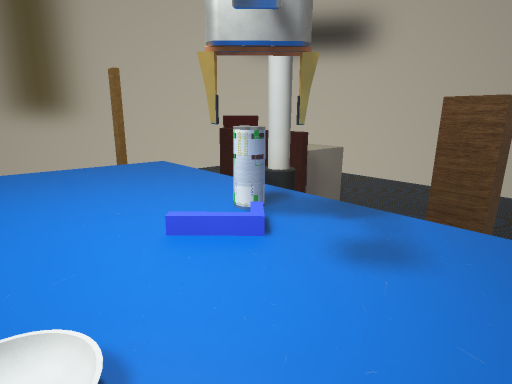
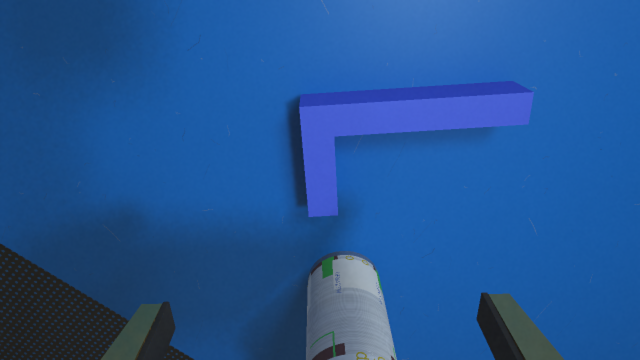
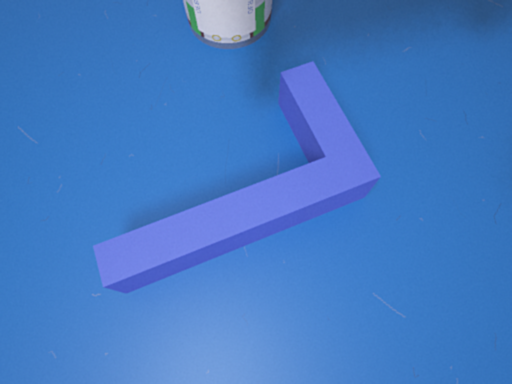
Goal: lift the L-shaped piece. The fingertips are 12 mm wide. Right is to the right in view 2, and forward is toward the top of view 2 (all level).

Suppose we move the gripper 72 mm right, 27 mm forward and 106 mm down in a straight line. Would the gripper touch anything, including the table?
No
